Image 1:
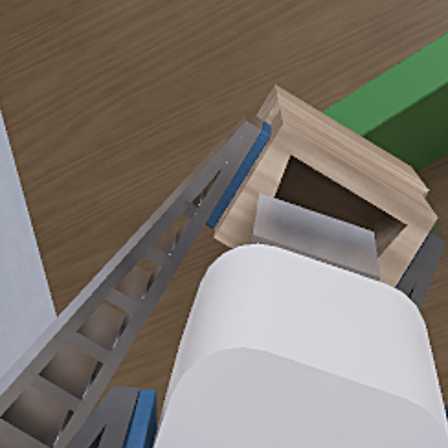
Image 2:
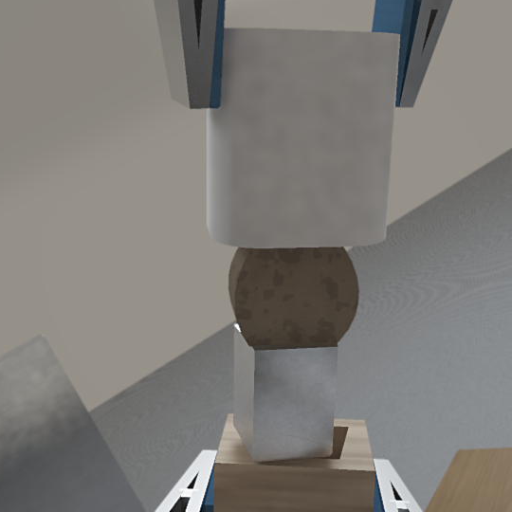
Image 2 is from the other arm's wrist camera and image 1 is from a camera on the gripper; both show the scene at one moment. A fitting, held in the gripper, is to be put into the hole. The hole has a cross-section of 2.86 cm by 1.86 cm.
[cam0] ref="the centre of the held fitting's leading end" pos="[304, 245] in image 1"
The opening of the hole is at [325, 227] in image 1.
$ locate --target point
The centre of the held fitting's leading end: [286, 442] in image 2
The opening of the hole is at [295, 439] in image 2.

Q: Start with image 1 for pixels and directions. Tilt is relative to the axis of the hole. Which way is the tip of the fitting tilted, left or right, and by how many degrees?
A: Right, 3 degrees
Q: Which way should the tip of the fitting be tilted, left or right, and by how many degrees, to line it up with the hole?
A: Left, 3 degrees
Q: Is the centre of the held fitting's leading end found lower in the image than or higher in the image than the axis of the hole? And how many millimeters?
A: Lower, 3.3 mm
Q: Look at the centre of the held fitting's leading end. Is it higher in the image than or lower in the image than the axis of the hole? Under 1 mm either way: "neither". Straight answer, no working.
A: Lower
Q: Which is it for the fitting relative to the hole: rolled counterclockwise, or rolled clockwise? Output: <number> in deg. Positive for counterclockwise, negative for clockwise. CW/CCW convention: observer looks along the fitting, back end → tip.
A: 13
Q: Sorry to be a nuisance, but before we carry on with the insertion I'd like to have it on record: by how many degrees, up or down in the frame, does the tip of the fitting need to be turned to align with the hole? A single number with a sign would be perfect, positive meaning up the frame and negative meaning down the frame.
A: -5°
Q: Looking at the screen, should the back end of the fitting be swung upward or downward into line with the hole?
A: upward
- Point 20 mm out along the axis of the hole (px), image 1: [332, 249]
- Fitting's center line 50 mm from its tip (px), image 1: [302, 339]
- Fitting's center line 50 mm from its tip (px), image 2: [293, 248]
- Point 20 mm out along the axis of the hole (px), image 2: [297, 365]
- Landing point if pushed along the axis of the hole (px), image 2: [286, 448]
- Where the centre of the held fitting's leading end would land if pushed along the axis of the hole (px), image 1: [304, 243]
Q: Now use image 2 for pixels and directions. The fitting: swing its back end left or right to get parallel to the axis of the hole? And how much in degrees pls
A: 0°
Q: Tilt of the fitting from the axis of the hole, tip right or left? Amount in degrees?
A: 0°
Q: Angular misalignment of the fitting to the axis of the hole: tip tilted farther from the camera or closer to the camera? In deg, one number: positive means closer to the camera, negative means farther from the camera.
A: -6
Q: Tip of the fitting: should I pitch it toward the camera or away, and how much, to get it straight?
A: Toward, 6°
